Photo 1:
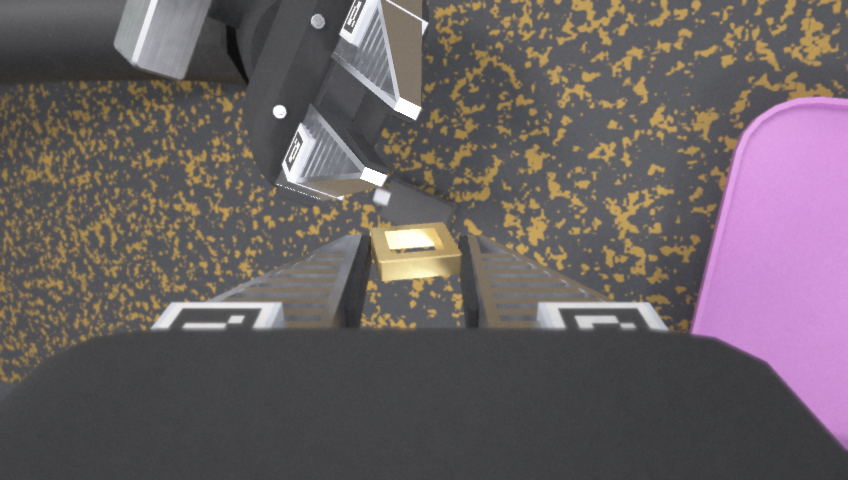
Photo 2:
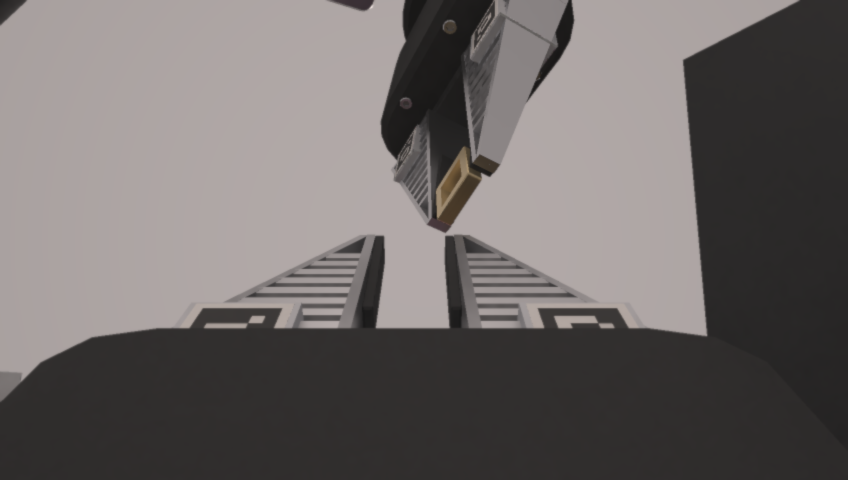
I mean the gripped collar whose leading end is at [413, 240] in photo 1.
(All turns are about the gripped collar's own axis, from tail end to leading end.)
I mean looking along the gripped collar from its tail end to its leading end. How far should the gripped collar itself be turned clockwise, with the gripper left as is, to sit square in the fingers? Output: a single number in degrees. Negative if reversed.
-11

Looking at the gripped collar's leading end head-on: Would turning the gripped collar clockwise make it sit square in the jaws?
Yes
